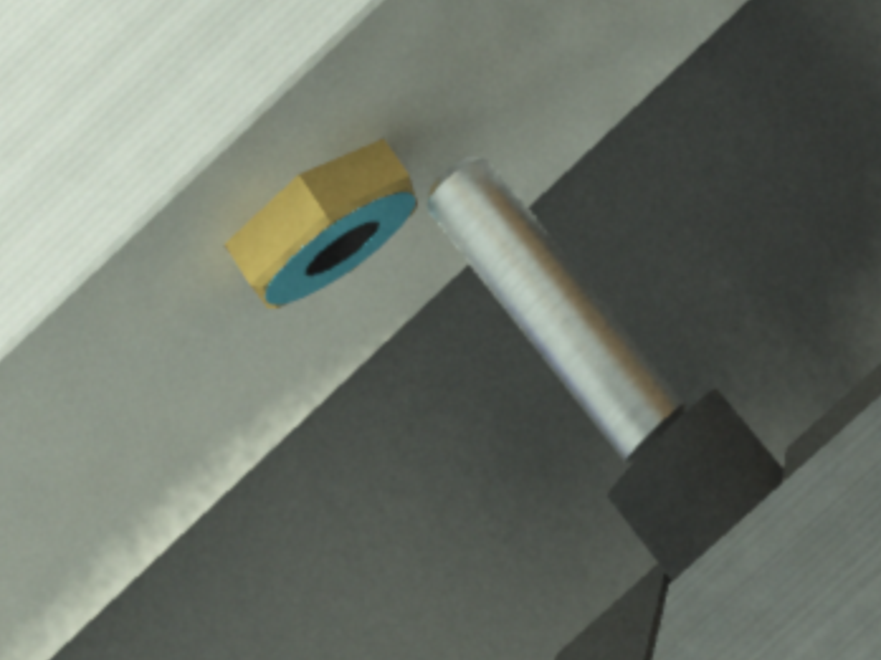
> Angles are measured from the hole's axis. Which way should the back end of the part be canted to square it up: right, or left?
It should be canted left.
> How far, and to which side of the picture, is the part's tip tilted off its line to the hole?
3° to the left
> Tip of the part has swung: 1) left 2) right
1
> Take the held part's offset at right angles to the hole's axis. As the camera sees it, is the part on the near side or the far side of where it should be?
the near side
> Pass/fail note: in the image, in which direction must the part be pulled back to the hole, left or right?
Left
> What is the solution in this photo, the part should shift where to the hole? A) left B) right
A
